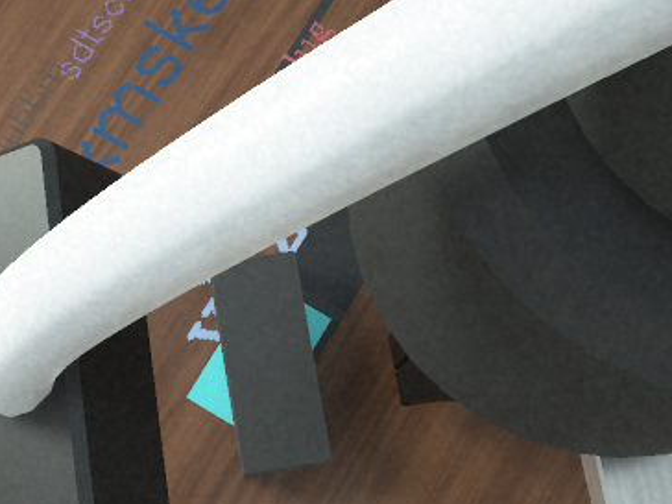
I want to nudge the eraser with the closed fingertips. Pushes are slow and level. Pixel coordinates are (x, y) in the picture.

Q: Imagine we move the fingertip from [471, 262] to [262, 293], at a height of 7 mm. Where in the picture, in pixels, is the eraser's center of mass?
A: [268, 364]

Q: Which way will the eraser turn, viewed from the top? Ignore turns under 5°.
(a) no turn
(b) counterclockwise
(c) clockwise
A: b
